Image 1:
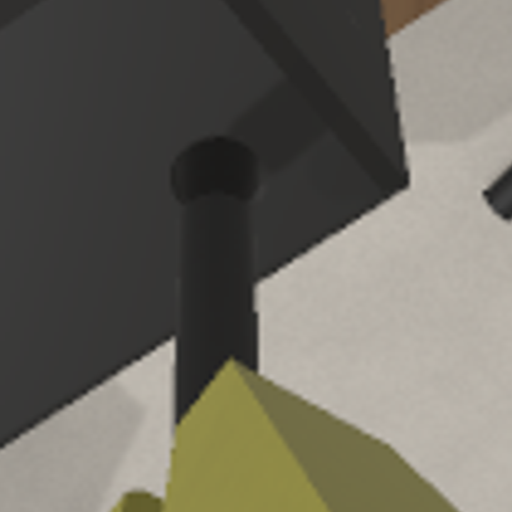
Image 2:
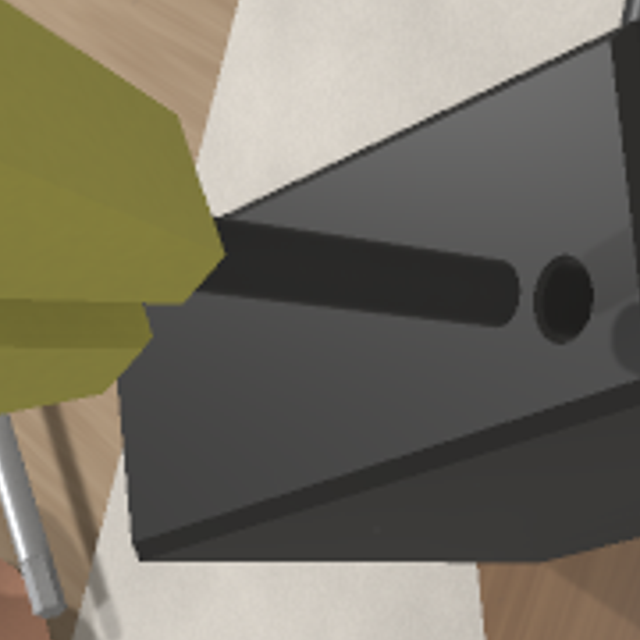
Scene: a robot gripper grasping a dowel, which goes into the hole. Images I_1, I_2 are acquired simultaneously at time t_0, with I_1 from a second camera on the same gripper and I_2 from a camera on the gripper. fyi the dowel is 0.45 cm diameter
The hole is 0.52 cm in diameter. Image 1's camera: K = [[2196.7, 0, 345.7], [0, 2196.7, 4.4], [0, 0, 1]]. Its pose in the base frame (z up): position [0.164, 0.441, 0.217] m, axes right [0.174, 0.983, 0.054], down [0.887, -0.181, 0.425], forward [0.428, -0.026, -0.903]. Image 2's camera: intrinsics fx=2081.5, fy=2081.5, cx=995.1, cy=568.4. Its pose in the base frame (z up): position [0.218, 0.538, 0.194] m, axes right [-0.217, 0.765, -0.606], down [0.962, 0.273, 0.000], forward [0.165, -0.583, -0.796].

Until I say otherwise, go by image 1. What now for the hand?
It's lined up and straight, so slide it straight in.
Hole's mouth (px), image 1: (219, 177)
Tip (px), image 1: (216, 226)
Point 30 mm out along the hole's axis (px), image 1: (221, 482)
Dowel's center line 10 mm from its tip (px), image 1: (216, 319)
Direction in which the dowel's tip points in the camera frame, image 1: [-0.05, -0.42, 0.90]
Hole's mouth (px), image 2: (562, 299)
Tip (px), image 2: (497, 293)
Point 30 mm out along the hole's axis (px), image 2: (150, 244)
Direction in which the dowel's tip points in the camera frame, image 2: [0.60, 0.00, 0.80]
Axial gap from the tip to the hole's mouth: 5 mm
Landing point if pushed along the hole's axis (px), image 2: (559, 301)
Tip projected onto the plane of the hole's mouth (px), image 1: (216, 181)
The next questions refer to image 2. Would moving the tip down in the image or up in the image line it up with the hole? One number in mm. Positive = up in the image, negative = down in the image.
0
